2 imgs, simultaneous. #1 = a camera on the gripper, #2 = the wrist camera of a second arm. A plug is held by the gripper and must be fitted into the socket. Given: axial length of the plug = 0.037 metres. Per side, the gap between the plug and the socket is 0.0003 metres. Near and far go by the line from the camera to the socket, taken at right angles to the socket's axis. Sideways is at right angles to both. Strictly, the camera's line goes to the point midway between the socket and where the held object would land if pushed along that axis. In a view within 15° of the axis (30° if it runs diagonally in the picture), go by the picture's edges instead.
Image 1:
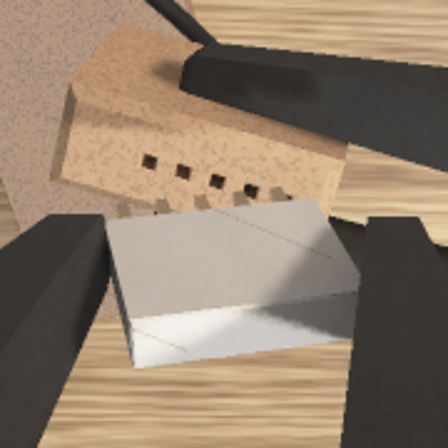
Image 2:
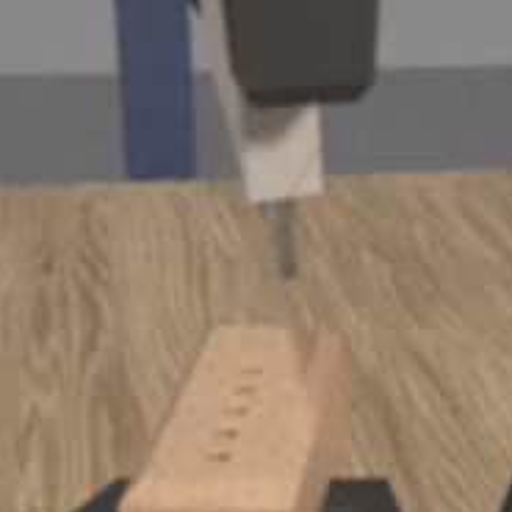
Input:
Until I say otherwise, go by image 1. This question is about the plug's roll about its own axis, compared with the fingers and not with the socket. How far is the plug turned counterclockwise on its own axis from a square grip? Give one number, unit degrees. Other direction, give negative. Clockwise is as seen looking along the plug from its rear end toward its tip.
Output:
-1
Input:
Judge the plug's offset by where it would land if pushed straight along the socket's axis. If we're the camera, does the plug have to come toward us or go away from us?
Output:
away from us
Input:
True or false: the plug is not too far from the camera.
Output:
True
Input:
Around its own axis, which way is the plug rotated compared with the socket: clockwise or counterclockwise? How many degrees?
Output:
17° counterclockwise
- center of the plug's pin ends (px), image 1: (200,200)
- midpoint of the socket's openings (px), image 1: (216,182)
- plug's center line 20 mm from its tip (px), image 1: (226,264)
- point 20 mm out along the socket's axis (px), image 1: (195,232)
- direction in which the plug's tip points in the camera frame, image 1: [-0.30, -0.45, 0.84]
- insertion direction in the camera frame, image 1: [0.00, -0.41, 0.91]
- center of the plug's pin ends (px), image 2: (268,209)
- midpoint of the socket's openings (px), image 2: (234,408)
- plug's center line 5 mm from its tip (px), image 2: (264,163)
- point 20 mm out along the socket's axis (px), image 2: (218,212)
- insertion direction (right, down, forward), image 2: [0.01, 0.87, 0.48]
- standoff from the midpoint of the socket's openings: 2.0 cm
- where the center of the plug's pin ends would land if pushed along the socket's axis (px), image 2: (282,407)
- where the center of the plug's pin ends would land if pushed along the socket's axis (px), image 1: (220,152)
